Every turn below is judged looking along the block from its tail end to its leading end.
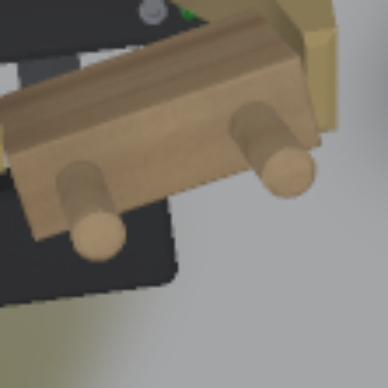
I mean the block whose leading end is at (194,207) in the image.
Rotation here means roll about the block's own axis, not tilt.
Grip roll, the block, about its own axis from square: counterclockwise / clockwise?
Clockwise
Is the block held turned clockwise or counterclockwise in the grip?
Clockwise
